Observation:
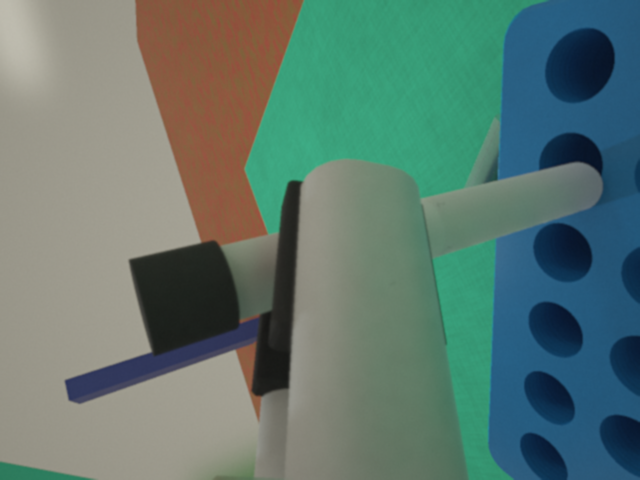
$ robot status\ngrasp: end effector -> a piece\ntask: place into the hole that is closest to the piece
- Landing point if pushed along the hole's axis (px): [580, 185]
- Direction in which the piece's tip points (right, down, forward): [0.87, -0.22, 0.44]
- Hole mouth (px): [568, 165]
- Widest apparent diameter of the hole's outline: 66 px
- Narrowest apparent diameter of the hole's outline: 64 px

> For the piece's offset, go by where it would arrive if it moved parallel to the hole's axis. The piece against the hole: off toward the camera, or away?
toward the camera
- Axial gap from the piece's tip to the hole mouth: 0.2 mm
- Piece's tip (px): [580, 185]

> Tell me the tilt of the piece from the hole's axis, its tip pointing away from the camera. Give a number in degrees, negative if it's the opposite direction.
0
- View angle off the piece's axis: 32°
